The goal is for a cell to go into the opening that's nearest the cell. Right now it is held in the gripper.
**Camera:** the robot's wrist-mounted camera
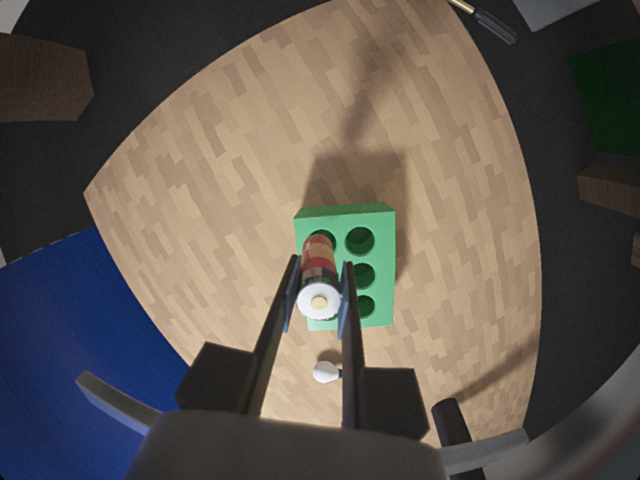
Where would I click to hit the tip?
(317, 248)

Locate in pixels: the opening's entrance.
(321, 244)

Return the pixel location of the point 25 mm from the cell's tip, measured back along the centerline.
(317, 262)

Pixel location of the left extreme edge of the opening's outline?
(307, 241)

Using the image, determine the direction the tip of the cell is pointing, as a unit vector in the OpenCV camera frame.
[-0.02, -0.30, 0.95]

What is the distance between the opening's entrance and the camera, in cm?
19.8 cm

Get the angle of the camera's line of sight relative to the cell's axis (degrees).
20

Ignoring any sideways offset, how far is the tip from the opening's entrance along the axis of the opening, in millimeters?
24 mm

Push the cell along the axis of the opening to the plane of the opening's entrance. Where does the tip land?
(319, 237)

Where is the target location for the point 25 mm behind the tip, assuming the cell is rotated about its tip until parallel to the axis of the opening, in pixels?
(314, 262)

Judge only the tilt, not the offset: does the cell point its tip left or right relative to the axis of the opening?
left

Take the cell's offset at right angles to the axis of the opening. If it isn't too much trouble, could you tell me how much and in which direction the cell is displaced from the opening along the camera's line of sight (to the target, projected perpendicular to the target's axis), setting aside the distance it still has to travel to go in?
5 mm toward the camera

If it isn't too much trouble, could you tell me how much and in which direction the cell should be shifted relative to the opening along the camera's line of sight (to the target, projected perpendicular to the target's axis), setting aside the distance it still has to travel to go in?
5 mm away from the camera

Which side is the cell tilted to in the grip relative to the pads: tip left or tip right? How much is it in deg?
4 degrees left

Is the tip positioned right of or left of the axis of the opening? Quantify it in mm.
3 mm left

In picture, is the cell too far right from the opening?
No
